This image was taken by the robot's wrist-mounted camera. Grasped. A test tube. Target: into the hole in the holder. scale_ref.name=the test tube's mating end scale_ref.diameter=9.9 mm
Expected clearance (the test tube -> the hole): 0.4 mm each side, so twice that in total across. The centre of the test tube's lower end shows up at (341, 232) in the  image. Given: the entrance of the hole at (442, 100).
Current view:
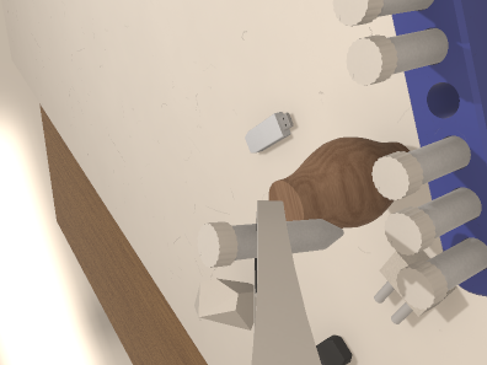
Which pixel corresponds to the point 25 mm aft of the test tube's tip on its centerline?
(280, 238)
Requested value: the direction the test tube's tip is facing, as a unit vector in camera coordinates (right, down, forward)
[0.86, -0.03, 0.51]
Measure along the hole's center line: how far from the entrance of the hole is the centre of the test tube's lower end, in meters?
0.025 m
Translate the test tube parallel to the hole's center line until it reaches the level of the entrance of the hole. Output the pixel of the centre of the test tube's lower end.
(392, 209)
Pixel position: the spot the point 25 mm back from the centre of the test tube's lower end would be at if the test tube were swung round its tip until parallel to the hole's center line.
(281, 258)
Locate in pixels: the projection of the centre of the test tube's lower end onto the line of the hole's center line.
(385, 118)
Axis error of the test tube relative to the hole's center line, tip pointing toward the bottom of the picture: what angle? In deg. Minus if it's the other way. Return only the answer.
14
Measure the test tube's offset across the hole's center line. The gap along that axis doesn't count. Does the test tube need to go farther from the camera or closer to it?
Closer to the camera, by 35 mm.
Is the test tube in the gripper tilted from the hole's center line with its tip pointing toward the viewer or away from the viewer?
Away
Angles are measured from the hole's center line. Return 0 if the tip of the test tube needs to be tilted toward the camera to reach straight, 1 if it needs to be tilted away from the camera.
0
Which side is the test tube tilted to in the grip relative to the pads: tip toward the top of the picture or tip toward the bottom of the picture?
Down
